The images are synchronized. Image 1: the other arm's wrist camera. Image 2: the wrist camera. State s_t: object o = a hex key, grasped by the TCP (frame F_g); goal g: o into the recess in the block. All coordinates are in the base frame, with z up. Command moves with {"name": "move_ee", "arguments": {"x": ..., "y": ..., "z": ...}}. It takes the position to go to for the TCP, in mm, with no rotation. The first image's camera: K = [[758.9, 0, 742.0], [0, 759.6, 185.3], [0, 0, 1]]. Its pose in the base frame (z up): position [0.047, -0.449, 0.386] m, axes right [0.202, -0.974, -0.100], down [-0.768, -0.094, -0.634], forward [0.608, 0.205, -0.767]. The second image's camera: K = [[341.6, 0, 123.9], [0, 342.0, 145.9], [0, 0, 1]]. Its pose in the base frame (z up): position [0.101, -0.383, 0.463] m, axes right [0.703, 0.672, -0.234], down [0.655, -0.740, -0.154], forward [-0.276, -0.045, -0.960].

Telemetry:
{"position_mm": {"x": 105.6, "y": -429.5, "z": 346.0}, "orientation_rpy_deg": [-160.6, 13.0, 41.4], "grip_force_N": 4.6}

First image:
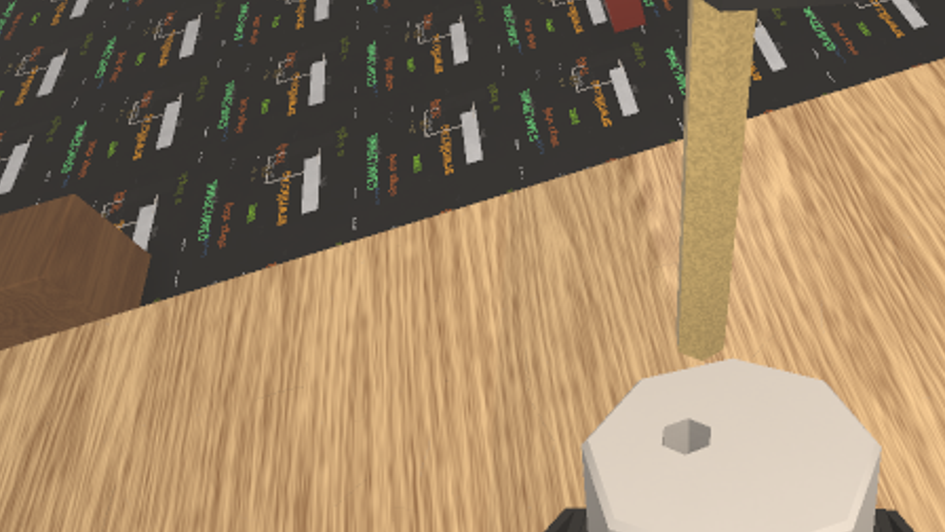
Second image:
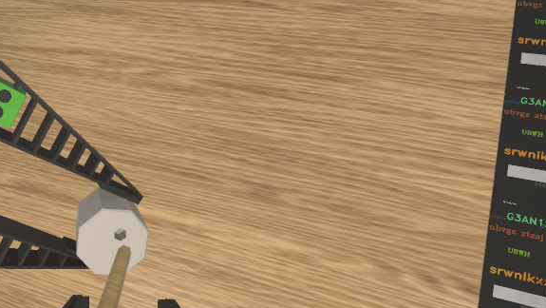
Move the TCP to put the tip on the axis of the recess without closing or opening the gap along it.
{"name": "move_ee", "arguments": {"x": 104.2, "y": -428.1, "z": 346.8}}
